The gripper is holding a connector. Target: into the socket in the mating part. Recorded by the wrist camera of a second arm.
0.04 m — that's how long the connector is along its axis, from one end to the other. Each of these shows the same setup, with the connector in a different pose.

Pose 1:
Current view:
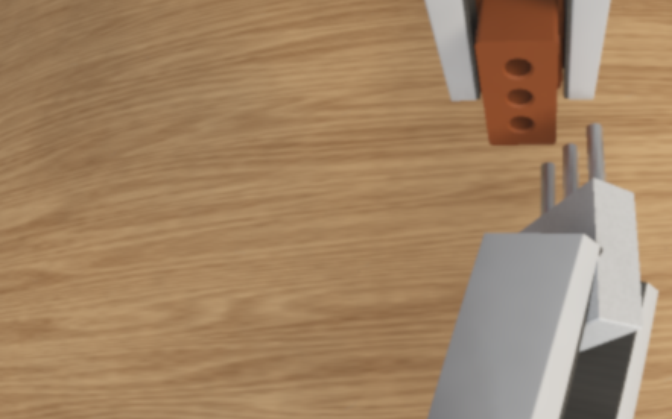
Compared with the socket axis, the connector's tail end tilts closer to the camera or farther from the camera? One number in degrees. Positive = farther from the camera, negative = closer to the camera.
0
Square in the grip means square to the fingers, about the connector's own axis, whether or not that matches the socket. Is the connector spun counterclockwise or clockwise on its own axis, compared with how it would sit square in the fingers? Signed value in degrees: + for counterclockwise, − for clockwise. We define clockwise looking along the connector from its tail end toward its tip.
23
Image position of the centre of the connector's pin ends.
(570, 148)

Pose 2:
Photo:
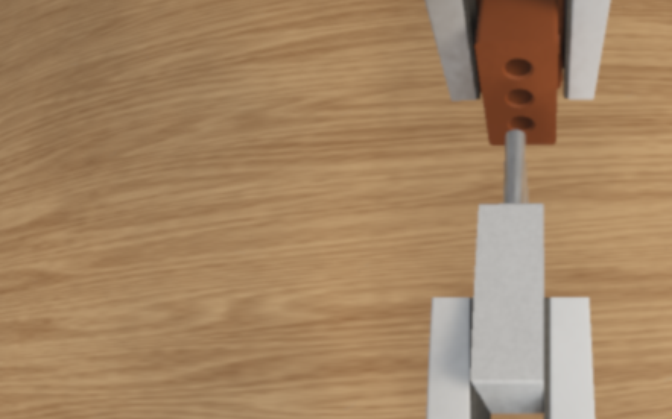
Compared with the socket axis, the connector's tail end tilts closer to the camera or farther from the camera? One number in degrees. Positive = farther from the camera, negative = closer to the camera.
0
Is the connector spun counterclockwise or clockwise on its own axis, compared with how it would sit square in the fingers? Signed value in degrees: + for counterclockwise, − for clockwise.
0
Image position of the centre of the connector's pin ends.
(517, 163)

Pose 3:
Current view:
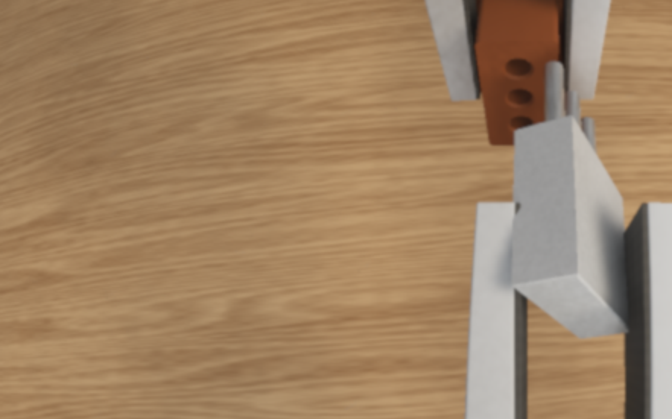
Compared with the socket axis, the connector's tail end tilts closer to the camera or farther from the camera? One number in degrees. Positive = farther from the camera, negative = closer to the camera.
-1
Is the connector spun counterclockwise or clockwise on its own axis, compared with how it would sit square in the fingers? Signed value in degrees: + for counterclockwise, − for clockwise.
23
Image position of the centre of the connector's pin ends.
(570, 96)

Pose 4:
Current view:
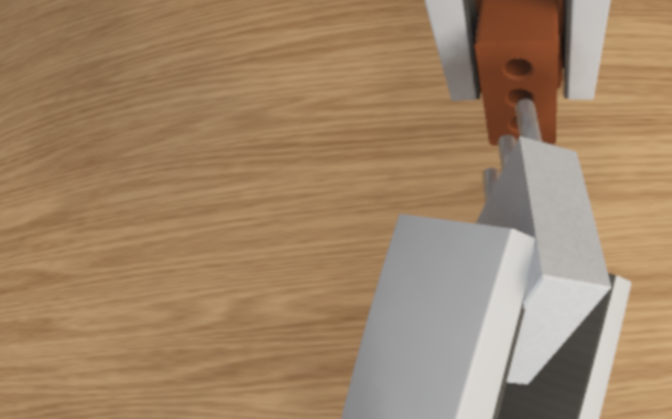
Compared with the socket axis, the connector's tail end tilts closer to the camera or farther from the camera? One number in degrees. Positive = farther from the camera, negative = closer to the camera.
-15
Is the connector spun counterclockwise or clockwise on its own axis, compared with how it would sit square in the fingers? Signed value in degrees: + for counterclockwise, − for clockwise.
27
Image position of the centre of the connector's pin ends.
(506, 141)

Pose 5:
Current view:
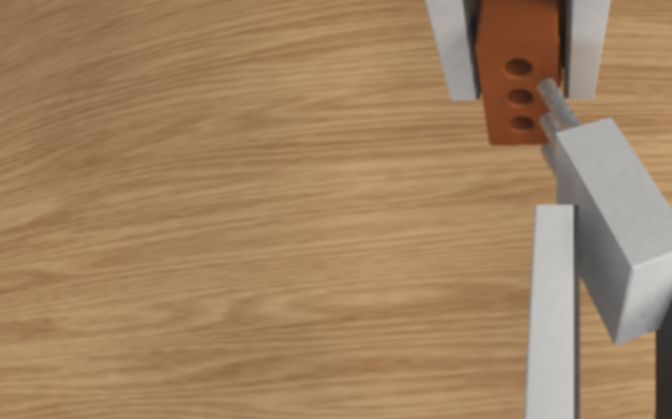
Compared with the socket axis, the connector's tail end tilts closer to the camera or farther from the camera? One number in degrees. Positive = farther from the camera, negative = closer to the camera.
-8
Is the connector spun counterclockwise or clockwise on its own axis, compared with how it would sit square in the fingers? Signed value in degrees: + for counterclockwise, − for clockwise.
1
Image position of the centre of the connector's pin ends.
(546, 118)

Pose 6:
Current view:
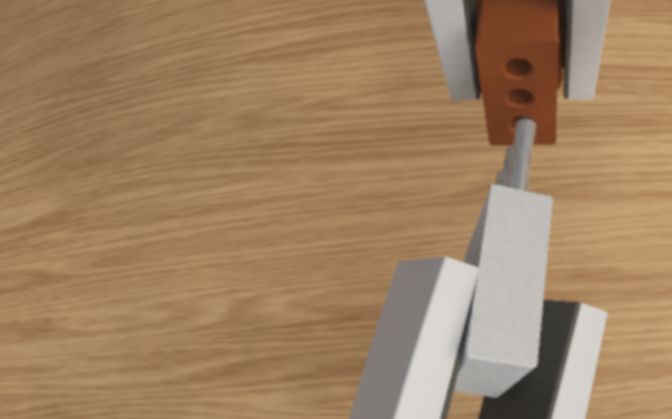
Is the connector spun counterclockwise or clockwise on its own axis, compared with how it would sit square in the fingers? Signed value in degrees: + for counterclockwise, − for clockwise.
19
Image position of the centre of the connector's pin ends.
(514, 151)

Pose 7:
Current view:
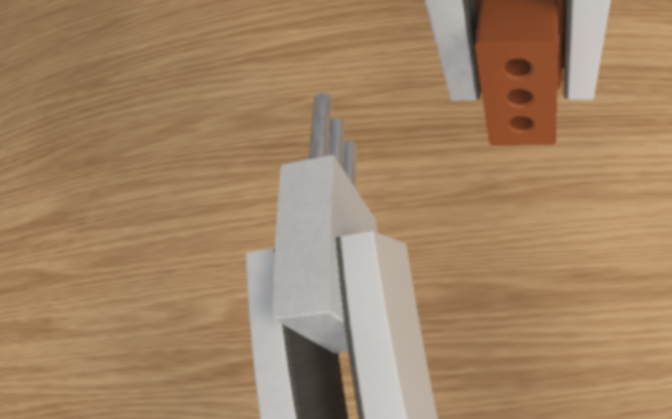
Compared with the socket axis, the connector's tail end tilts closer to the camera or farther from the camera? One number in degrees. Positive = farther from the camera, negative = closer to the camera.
2
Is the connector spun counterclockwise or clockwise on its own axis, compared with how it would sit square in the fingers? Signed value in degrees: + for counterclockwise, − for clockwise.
-2
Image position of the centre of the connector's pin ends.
(336, 123)

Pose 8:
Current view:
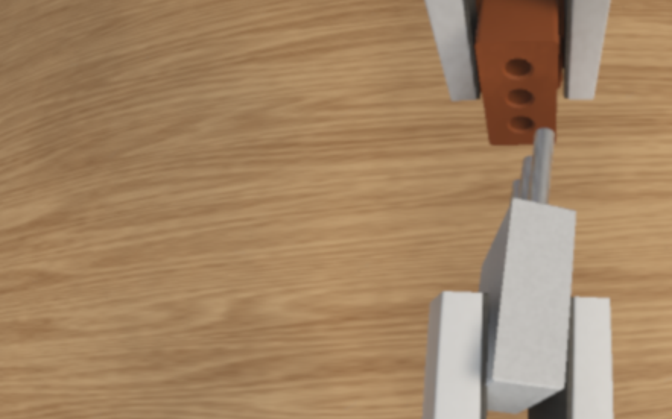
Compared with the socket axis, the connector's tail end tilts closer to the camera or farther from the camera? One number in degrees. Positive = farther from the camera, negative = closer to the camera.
0
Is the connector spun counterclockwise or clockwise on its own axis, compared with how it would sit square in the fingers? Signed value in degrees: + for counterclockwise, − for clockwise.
0
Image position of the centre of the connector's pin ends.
(532, 160)
